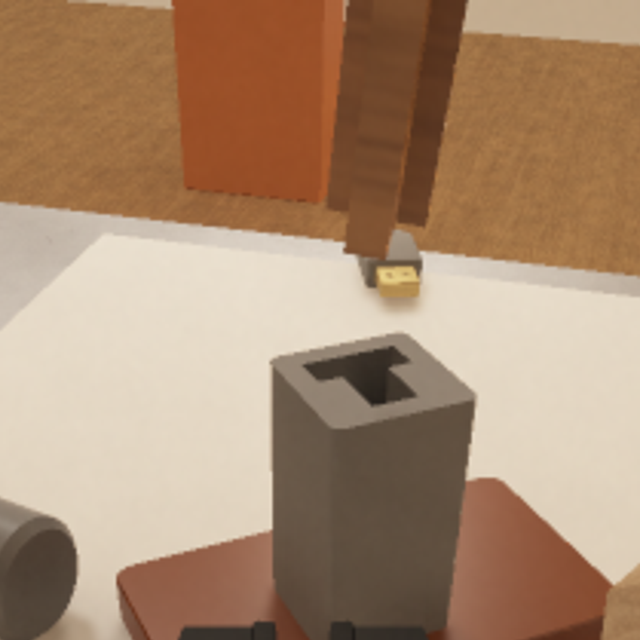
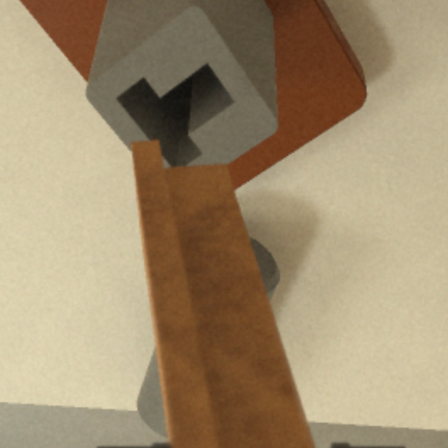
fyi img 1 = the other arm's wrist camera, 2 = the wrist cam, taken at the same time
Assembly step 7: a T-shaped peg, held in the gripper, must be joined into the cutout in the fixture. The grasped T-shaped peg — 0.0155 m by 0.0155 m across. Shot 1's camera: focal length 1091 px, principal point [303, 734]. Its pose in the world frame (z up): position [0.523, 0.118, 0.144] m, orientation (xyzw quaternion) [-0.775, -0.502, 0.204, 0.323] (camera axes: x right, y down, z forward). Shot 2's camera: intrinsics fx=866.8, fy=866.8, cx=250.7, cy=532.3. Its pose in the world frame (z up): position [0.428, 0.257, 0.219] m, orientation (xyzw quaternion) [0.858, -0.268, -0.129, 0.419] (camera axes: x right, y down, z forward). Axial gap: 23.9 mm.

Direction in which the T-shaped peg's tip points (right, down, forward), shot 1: [-0.08, 0.58, 0.81]
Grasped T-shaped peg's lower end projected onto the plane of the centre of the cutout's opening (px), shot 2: [187, 115]
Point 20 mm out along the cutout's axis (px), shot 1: [378, 255]
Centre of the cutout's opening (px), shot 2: [183, 110]
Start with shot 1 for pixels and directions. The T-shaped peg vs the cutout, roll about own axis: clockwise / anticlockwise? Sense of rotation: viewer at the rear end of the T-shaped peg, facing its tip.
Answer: Clockwise
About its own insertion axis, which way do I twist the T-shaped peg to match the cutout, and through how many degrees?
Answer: Counterclockwise, through 35 degrees.
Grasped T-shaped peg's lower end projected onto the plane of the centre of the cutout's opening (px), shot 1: [364, 378]
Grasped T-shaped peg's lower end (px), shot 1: [372, 229]
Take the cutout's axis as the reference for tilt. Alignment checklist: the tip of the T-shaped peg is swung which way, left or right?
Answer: left
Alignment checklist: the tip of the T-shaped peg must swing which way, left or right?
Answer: right
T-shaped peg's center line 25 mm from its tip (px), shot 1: [398, 48]
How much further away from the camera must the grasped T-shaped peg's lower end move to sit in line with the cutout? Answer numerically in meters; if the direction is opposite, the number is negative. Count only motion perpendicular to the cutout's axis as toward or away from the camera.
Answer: 0.0005
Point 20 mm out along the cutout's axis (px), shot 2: [178, 167]
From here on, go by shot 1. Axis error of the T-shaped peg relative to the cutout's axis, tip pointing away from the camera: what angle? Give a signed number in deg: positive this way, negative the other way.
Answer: 9
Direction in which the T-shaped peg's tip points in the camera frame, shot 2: [-0.15, -0.71, 0.69]
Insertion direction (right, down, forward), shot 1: [-0.01, 0.71, 0.71]
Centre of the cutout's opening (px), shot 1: [371, 377]
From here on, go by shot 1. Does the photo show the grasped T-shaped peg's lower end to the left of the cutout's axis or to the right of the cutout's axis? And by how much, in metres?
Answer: Left, 0.0011 m
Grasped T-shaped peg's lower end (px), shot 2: [181, 185]
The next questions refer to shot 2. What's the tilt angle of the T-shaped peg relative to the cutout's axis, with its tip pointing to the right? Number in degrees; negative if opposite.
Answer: -8
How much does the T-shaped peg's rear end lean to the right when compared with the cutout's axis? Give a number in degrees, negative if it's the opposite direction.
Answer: 8
